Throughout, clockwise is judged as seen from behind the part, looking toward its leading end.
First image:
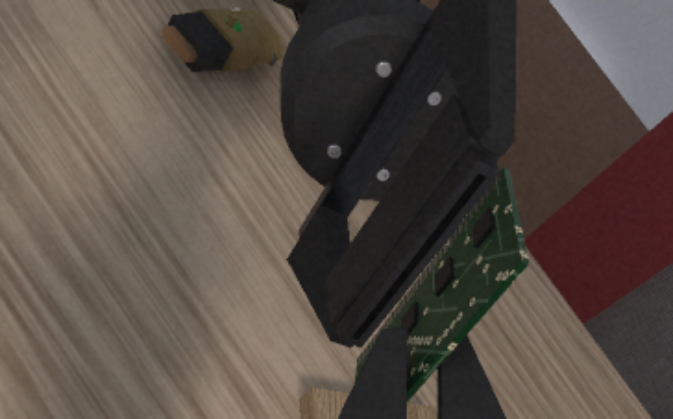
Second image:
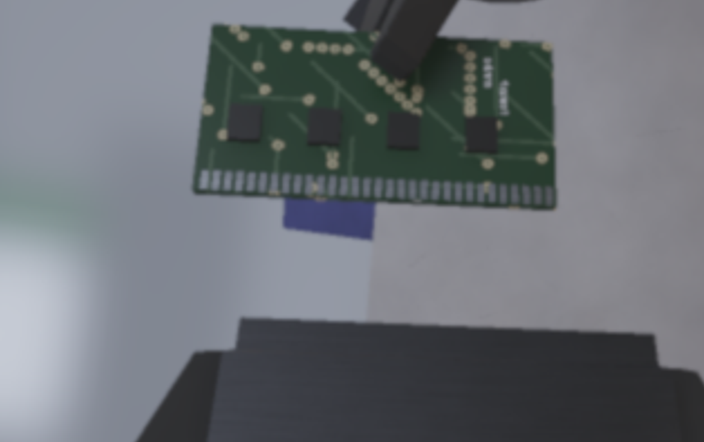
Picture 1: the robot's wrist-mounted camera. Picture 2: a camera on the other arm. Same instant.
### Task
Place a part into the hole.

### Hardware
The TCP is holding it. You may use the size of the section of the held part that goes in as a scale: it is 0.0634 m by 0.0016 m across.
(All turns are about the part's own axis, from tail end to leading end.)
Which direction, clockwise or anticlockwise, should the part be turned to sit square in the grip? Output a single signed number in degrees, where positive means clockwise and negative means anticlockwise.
-29
